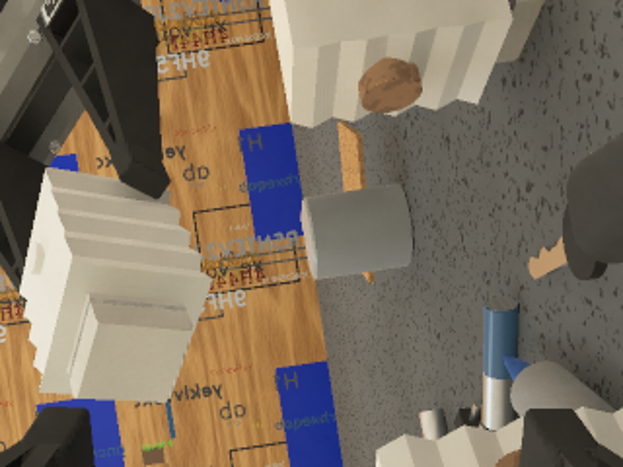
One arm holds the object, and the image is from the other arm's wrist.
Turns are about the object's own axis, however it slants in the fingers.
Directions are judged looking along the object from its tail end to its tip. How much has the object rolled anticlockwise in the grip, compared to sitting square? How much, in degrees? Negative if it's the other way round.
-19
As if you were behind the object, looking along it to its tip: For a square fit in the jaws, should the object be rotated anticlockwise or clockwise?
anticlockwise
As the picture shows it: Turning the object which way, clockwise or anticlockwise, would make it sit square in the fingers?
clockwise
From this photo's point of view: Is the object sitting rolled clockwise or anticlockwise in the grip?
anticlockwise
